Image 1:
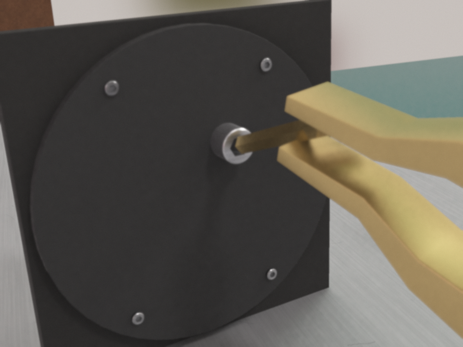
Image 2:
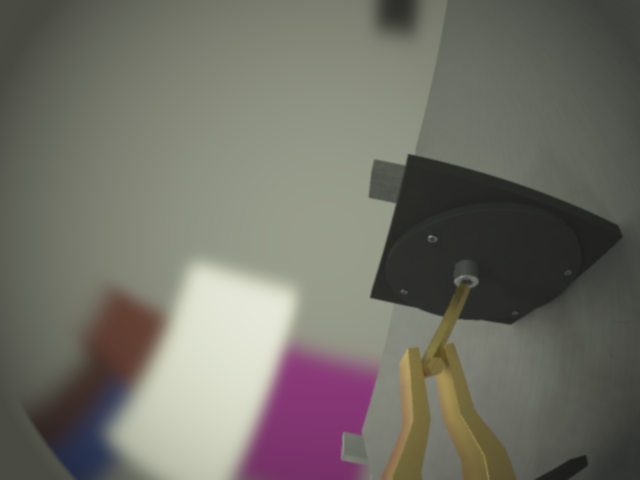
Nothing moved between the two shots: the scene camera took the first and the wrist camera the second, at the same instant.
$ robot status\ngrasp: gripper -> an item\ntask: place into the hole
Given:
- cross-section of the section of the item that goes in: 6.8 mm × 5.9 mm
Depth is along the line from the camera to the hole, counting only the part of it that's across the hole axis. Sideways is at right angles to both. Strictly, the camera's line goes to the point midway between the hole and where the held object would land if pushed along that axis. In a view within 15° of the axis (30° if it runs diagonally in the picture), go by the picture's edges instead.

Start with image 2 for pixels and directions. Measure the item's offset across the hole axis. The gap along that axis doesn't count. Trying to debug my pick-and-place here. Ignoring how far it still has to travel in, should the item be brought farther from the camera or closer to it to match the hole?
Farther
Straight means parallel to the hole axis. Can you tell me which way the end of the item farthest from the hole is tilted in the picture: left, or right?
Left
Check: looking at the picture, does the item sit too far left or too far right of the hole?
Too far left
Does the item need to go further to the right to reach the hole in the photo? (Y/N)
Y
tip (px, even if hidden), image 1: (243, 144)
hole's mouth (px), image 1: (239, 146)
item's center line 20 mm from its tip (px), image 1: (273, 137)
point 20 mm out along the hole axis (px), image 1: (271, 162)
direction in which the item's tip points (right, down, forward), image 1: [-0.43, 0.07, 0.90]
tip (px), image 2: (464, 286)
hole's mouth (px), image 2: (466, 282)
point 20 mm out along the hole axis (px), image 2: (465, 320)
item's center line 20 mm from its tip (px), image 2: (449, 320)
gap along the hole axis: 2.7 mm
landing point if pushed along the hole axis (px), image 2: (464, 281)
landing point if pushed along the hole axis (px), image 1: (239, 142)
